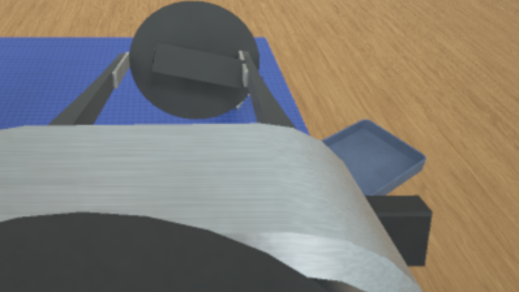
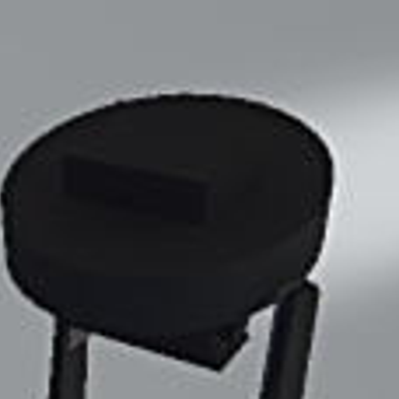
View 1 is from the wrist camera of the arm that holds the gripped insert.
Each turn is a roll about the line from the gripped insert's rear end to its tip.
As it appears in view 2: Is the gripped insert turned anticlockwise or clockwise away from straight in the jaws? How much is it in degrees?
anticlockwise, 13°
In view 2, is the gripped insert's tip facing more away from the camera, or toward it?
toward
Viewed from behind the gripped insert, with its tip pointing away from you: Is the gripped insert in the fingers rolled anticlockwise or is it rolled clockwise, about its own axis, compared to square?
clockwise
